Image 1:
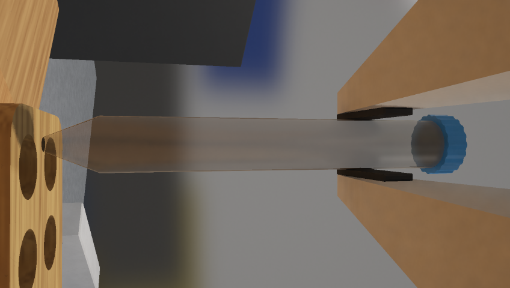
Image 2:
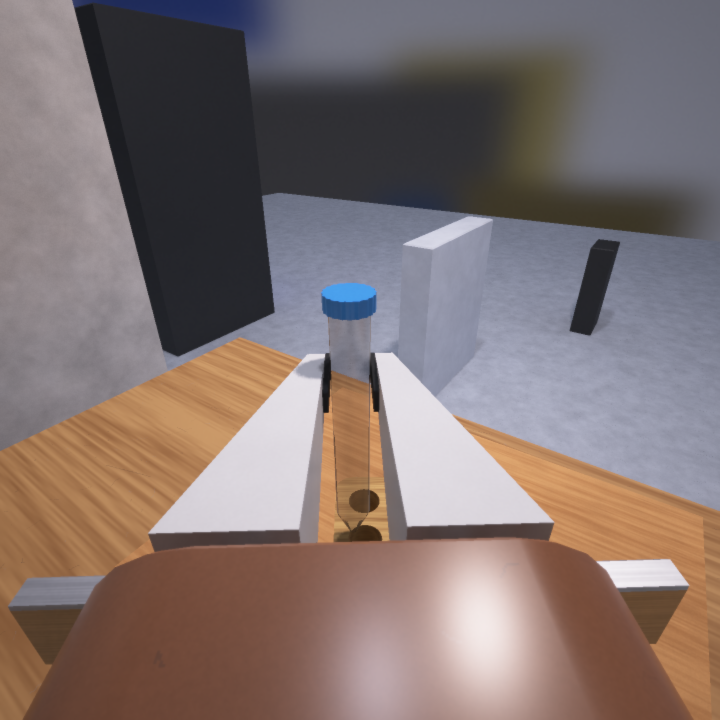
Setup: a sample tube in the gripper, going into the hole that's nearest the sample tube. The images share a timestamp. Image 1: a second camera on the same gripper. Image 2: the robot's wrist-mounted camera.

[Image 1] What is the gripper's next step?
Move the sample tube 5 mm toward the bottom of the picture and 4 mm to the near side. Then push it straight in.

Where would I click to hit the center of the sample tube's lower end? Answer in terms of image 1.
(43, 144)

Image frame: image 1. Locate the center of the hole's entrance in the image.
(28, 166)

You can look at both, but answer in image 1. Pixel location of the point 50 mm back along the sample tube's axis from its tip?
(242, 144)

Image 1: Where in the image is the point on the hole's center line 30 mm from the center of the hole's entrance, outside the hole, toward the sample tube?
(159, 165)

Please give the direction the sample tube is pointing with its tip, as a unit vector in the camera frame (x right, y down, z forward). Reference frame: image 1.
[-0.97, 0.00, -0.24]

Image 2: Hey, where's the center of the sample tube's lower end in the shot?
(353, 528)

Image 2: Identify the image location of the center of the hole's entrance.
(365, 538)

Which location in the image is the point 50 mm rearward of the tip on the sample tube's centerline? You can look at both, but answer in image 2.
(351, 444)

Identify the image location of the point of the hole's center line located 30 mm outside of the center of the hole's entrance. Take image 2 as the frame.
(365, 490)

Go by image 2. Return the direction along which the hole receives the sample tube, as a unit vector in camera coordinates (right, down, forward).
[0.01, 0.87, 0.49]

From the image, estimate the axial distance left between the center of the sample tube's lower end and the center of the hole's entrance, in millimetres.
2 mm

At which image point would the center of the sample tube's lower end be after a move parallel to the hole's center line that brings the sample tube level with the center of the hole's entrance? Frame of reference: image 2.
(353, 532)

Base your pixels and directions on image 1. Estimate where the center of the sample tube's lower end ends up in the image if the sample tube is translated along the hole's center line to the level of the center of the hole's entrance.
(33, 144)

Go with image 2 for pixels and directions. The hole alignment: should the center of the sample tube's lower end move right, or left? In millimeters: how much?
Right, 5 mm

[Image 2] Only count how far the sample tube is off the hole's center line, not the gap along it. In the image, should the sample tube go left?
No
